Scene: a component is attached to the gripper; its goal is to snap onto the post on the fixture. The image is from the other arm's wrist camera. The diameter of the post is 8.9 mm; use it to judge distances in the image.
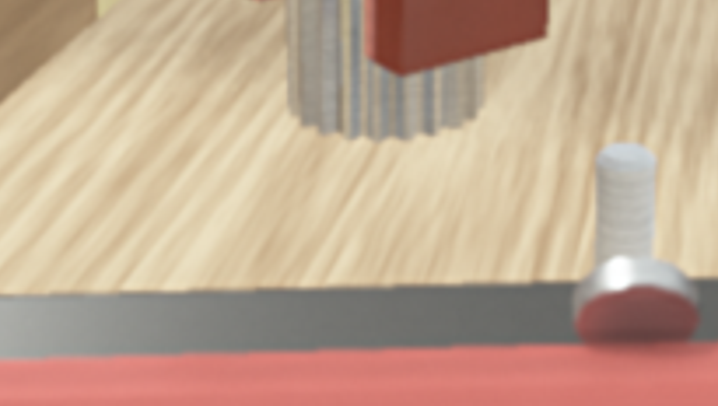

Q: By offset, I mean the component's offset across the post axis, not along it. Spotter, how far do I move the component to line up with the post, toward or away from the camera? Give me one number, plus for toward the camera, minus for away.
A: -24 mm

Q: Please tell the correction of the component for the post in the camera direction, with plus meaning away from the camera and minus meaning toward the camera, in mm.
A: +24 mm

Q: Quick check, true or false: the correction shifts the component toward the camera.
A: False

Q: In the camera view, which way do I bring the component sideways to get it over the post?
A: To the right

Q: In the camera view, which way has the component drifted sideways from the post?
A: To the left

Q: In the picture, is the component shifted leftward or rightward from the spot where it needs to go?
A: It's shifted leftward.
